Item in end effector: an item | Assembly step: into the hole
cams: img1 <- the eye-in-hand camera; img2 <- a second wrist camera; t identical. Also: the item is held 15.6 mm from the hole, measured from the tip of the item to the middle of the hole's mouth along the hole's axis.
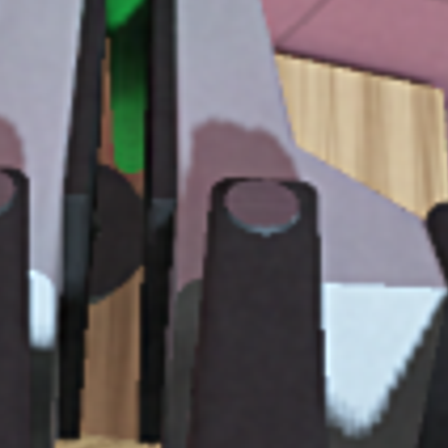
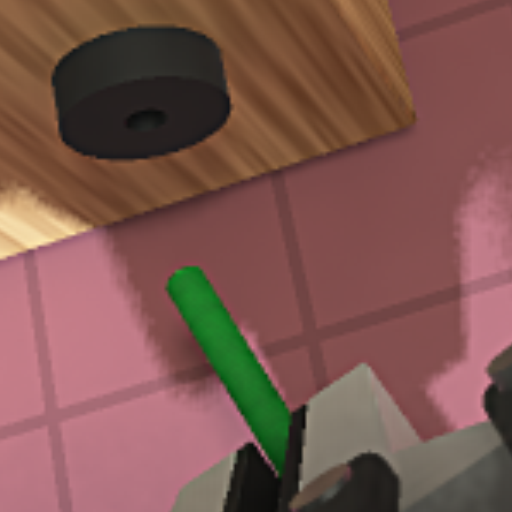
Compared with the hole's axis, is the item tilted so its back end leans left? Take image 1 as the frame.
Yes
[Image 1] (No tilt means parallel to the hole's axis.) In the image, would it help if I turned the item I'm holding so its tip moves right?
No
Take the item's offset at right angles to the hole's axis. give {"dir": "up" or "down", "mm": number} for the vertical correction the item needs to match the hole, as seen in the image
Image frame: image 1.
{"dir": "down", "mm": 3.5}
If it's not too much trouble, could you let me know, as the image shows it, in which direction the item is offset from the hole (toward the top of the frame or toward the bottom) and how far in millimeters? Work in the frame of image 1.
Toward the top of the frame, 3.5 mm
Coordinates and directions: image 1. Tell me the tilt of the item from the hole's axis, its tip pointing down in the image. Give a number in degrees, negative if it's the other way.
1
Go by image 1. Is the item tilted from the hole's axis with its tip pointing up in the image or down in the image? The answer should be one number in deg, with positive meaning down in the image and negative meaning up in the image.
1
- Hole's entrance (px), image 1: (84, 225)
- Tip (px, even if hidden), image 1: (131, 157)
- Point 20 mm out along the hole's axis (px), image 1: (139, 174)
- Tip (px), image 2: (181, 276)
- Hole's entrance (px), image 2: (146, 120)
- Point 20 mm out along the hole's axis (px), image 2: (178, 307)
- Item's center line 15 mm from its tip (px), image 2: (257, 399)
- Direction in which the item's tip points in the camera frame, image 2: [-0.50, -0.74, 0.45]
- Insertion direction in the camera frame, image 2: [-0.20, -0.90, 0.40]
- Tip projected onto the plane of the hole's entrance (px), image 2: (156, 134)
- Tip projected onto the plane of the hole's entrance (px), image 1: (89, 198)
